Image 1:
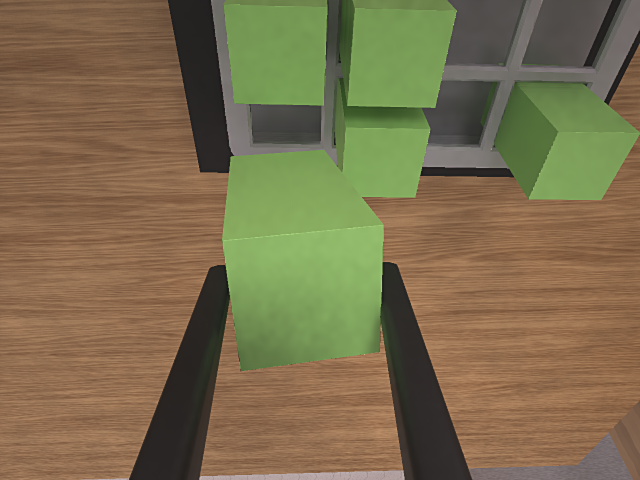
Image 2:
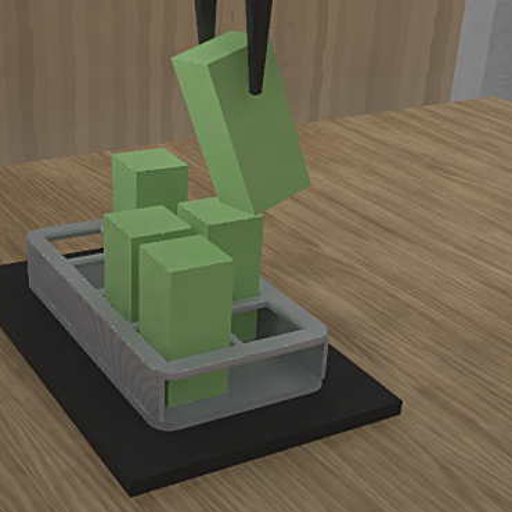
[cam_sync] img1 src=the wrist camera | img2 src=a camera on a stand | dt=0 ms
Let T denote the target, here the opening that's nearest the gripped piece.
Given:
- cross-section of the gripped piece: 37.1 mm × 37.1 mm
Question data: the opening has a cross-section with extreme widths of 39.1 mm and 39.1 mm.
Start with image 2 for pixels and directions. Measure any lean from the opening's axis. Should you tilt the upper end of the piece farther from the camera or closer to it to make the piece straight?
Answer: farther
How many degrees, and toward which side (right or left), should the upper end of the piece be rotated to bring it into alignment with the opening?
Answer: 20° to the right
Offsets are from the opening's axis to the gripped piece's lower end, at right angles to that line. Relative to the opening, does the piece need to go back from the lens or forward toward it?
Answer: Forward toward the lens, 1.2 mm.
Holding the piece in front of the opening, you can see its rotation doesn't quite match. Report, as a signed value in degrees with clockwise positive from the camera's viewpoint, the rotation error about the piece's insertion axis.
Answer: -2 degrees
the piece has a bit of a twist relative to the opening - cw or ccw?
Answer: ccw
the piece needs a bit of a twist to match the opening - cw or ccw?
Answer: cw
